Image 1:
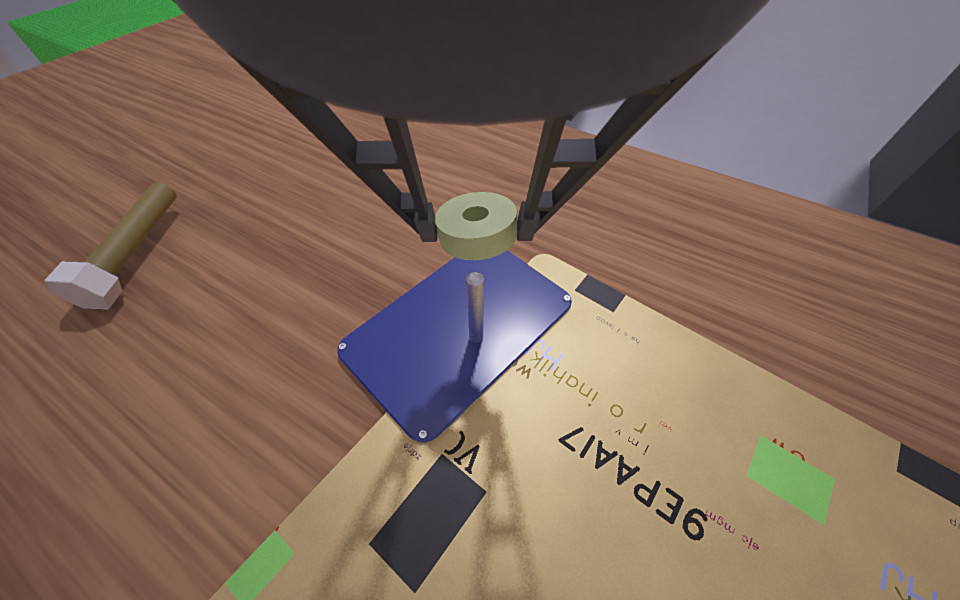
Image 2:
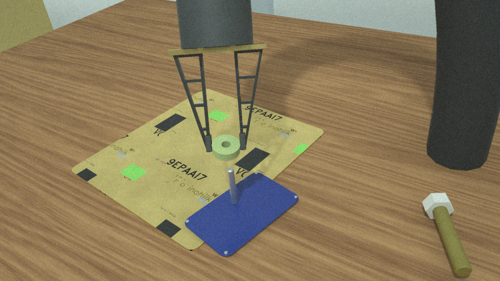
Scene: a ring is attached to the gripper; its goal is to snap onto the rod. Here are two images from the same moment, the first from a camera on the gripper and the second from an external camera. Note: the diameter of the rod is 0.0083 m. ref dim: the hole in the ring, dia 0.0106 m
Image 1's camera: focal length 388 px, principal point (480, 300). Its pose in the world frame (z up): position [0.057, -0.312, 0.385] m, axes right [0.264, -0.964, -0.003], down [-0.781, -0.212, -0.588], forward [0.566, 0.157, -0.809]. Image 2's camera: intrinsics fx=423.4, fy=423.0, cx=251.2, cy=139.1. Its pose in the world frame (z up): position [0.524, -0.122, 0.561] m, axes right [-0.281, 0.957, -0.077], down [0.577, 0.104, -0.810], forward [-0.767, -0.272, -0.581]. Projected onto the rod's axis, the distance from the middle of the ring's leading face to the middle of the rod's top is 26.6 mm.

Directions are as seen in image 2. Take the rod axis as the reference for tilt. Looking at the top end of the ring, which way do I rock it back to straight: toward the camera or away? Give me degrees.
Away from the camera, 9°

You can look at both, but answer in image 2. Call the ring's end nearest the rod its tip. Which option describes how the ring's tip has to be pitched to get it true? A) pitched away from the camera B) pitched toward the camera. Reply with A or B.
B

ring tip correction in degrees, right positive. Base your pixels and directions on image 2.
4

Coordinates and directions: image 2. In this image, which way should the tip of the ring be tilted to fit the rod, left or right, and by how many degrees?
Right, 4 degrees

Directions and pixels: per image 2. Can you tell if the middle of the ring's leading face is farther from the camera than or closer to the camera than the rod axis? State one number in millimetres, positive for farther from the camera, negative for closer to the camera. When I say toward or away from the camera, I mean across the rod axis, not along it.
0.3

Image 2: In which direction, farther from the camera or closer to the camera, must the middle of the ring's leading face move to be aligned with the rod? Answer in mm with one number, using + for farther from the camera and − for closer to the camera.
-0.3

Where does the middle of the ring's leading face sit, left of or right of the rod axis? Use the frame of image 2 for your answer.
left

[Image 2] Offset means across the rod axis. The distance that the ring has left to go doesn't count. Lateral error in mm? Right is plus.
-1.6 mm
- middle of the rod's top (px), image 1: (475, 276)
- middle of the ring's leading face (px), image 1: (478, 235)
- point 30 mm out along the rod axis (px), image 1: (474, 229)
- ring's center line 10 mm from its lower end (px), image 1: (475, 214)
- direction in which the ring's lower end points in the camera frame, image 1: [0.10, 0.70, 0.71]
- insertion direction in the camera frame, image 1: [0.00, 0.59, 0.81]
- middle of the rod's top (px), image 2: (230, 168)
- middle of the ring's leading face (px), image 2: (226, 150)
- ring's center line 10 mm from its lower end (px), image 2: (226, 144)
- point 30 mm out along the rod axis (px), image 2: (227, 148)
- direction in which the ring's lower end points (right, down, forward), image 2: [-0.02, 0.72, 0.70]
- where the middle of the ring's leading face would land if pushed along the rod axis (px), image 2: (228, 168)
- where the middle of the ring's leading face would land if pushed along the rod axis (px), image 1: (478, 276)
